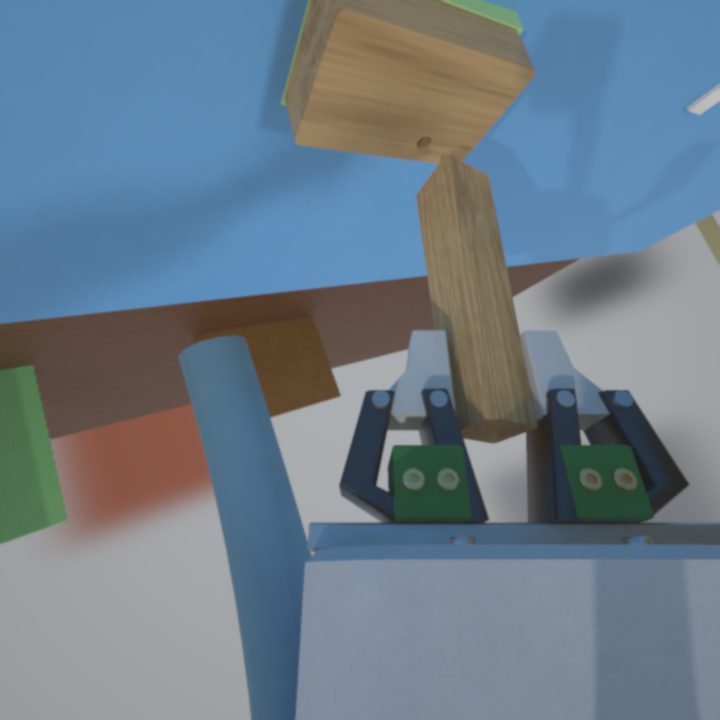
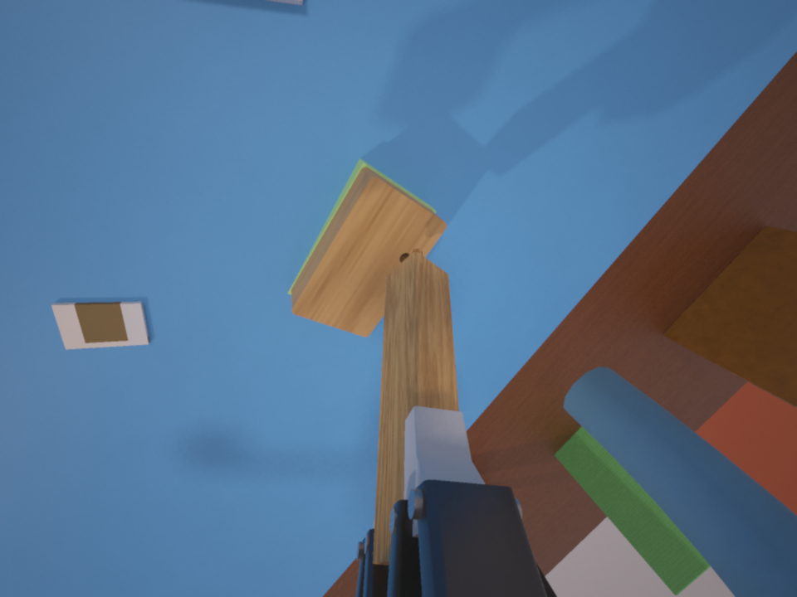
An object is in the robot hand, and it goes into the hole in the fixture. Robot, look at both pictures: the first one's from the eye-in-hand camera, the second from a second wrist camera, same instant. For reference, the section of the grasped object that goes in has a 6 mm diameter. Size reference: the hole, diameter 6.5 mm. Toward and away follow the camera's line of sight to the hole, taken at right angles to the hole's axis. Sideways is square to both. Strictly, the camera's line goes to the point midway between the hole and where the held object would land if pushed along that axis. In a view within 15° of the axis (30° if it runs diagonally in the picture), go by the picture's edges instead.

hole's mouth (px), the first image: (423, 142)
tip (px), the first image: (446, 159)
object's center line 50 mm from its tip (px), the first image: (461, 245)
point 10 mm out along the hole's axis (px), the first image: (430, 162)
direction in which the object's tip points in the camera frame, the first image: [0.00, -0.88, 0.48]
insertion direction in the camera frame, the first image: [-0.25, -0.94, 0.22]
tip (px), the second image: (416, 252)
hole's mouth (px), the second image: (405, 258)
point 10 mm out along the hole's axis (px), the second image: (411, 267)
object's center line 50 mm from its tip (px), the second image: (417, 330)
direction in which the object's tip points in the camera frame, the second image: [0.01, -0.71, 0.71]
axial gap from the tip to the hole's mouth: 8.9 mm
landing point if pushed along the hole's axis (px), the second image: (411, 245)
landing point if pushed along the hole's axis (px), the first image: (440, 141)
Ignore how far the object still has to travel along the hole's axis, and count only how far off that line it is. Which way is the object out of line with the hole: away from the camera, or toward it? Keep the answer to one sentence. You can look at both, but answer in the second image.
It is out of line toward the camera.
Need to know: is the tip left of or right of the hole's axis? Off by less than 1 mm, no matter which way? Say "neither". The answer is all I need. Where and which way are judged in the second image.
right
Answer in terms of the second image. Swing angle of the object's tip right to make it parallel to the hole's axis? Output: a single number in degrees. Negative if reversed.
-21.2
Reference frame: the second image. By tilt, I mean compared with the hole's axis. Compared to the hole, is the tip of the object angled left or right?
Right.
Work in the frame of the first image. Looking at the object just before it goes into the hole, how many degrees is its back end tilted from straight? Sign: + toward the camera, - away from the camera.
+20.3°
